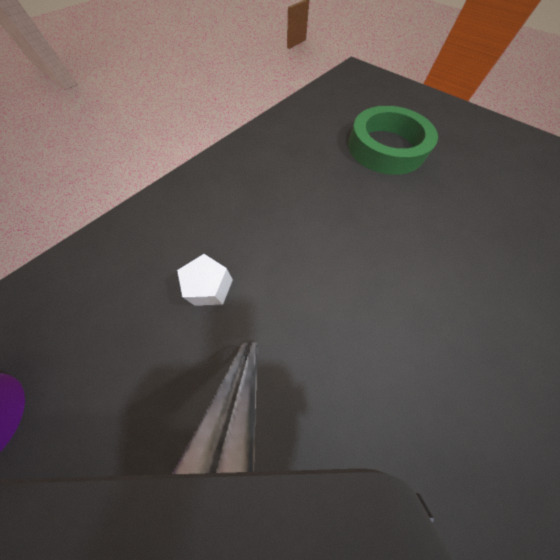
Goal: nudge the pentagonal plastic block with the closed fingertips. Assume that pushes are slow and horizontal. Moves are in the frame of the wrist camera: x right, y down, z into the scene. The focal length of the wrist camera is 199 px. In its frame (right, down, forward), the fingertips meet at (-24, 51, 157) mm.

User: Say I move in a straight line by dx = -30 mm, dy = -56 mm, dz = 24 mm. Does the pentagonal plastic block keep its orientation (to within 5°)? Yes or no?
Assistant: No
